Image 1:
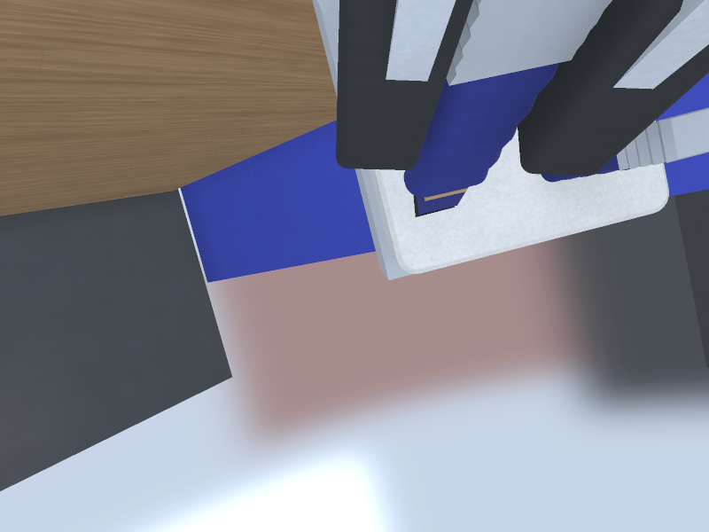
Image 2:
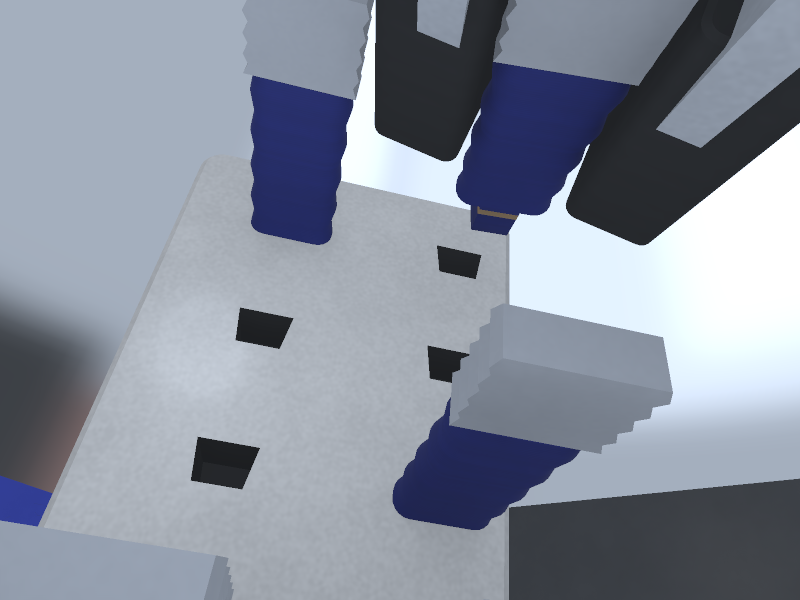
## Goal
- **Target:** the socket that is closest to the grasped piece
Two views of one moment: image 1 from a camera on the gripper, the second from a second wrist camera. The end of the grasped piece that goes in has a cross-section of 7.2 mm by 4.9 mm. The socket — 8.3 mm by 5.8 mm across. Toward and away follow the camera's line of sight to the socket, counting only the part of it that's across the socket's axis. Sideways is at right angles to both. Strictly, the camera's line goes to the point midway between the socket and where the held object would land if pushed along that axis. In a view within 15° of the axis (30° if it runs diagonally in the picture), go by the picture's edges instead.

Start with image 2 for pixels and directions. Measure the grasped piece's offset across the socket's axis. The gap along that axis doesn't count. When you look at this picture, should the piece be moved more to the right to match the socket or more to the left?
left
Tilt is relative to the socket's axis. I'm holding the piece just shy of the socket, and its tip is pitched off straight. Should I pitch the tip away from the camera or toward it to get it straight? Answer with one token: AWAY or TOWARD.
TOWARD
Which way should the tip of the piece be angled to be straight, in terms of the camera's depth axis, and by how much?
Toward the camera, 21°
